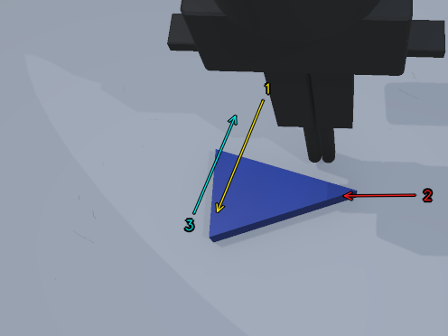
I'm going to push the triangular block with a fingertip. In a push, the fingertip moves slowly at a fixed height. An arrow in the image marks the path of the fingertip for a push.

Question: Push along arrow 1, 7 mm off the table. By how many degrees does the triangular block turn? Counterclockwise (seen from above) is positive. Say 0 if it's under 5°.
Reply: 52
